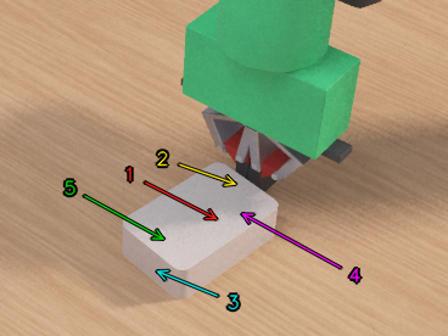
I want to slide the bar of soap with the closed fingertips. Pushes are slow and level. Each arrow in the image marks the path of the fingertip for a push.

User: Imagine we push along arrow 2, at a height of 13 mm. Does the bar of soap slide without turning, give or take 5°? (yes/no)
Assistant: no
